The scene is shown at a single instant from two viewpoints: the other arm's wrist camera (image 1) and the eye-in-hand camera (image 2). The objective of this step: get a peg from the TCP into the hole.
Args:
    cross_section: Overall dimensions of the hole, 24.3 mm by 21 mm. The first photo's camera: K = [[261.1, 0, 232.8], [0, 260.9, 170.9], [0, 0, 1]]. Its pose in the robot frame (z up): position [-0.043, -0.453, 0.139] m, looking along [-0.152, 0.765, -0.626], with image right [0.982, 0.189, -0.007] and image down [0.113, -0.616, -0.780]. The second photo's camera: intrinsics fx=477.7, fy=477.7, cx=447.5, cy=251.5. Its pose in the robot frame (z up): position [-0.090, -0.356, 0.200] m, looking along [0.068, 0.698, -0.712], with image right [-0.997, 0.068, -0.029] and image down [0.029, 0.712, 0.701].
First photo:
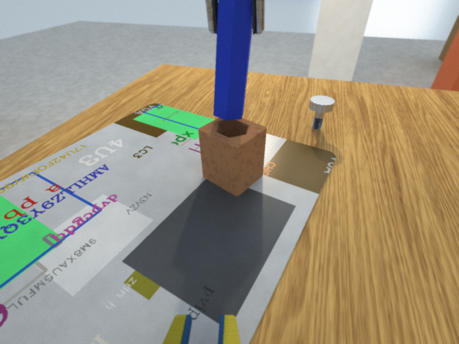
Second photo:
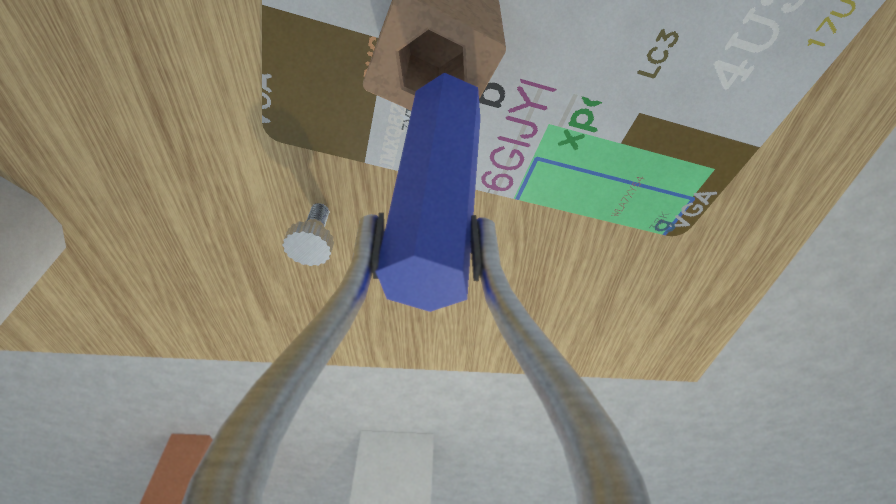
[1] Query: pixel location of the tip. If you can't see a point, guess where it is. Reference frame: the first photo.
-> [228, 114]
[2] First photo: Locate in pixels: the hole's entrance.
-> [232, 128]
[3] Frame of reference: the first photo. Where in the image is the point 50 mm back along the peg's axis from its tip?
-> [234, 40]
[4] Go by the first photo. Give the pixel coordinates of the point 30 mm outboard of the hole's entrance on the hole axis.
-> [232, 87]
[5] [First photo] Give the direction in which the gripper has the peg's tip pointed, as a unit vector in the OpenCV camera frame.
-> [-0.08, 0.84, 0.54]
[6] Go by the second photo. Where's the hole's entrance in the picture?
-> [432, 68]
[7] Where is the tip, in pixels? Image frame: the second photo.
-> [448, 104]
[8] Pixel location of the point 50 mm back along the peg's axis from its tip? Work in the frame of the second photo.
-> [433, 212]
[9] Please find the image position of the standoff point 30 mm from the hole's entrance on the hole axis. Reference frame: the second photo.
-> [426, 112]
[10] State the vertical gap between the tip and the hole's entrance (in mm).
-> 5.3 mm
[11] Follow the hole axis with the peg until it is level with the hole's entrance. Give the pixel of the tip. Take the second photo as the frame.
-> [449, 97]
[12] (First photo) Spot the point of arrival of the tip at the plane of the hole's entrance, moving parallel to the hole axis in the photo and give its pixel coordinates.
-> [228, 120]
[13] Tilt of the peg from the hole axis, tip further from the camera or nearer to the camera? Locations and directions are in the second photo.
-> nearer
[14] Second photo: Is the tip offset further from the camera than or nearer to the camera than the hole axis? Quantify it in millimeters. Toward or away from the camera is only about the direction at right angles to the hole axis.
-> further, 9.7 mm
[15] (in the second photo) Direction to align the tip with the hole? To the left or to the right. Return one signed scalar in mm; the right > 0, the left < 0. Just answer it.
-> -6.6
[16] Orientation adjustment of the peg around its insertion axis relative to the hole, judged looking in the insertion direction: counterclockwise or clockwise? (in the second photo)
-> clockwise
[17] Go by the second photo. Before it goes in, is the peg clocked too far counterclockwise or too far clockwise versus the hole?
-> counterclockwise
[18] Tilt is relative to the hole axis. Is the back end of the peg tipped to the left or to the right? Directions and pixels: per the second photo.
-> left
